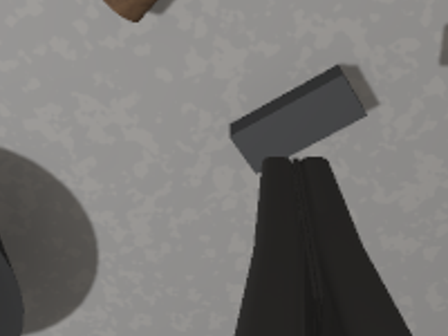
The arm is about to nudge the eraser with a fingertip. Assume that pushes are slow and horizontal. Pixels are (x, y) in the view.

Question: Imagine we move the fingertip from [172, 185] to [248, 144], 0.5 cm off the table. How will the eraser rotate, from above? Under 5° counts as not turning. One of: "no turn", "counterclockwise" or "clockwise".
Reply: no turn
